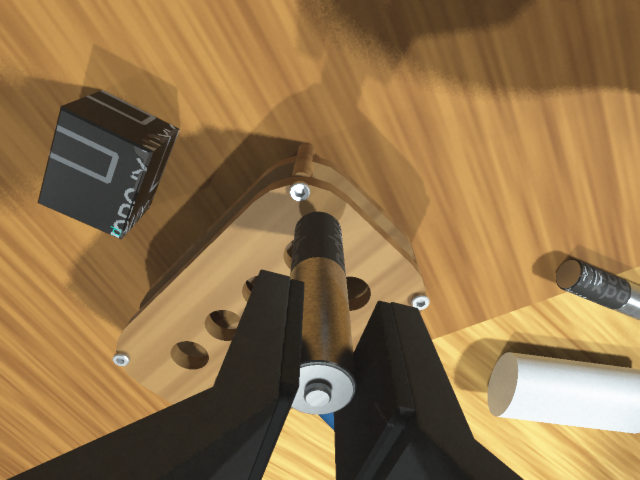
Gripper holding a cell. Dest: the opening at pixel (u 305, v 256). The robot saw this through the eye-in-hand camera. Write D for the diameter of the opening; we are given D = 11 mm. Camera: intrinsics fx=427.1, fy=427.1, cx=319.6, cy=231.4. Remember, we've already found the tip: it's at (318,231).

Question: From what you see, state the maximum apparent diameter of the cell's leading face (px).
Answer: 45
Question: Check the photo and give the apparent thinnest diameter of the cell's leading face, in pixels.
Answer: 39
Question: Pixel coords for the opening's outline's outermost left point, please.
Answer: (283,254)
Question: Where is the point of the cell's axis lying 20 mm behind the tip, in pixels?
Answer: (317,284)
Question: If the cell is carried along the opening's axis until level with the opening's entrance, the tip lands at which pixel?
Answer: (318,219)
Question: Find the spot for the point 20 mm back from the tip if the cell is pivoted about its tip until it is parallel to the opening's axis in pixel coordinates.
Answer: (314,283)
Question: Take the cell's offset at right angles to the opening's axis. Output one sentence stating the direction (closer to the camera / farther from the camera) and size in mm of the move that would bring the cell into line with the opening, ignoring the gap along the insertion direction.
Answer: Move it 10 mm farther from the camera.
